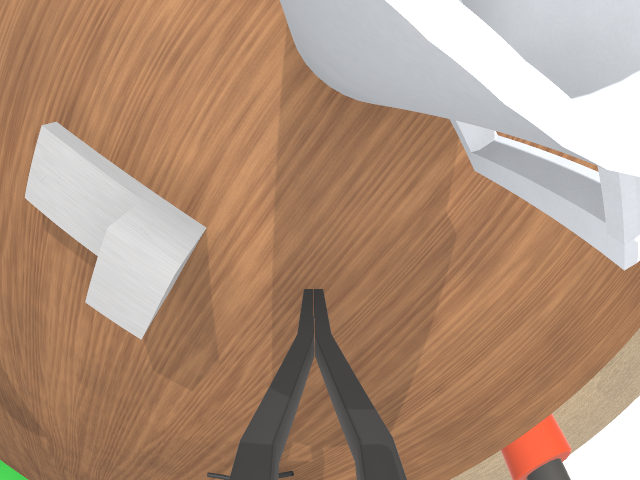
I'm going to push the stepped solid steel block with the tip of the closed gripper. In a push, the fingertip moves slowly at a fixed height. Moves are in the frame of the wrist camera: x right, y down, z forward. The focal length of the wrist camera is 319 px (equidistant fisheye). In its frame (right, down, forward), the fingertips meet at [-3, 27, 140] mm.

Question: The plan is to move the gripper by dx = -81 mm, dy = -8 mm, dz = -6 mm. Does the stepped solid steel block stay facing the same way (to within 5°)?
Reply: No.
